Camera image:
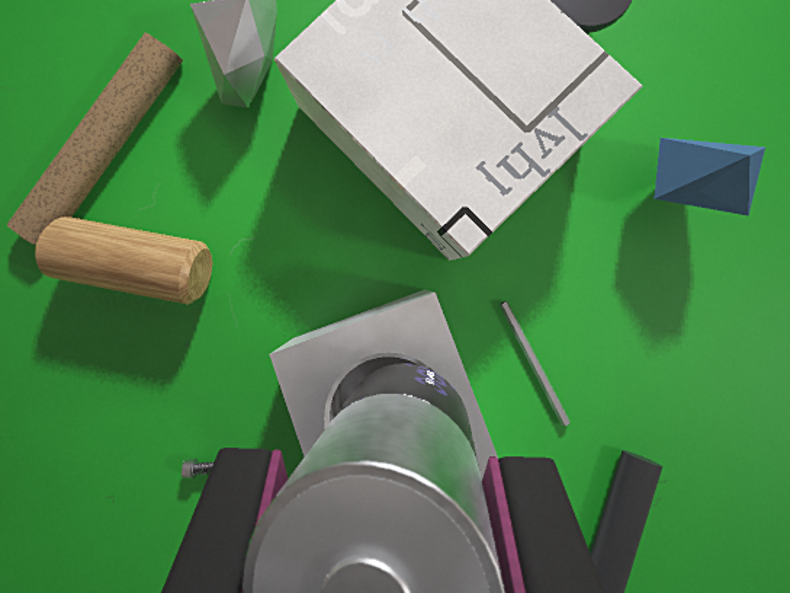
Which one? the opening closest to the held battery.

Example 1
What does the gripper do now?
Tilt the held battery's tail end 7 deg right, pivoting on its tip. Move the held battery 4.3 mm left. Then guide it straight in.

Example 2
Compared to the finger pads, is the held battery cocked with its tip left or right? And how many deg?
right, 7 deg
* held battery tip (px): [405, 427]
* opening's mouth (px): [389, 419]
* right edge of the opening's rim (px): [449, 415]
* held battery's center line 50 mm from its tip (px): [379, 546]
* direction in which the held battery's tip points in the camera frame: [0.16, 0.07, 0.98]
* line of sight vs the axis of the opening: 18 deg
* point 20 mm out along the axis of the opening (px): [389, 448]
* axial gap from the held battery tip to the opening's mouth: 5.8 mm
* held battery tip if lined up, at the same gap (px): [389, 426]
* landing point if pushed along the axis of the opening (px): [404, 419]
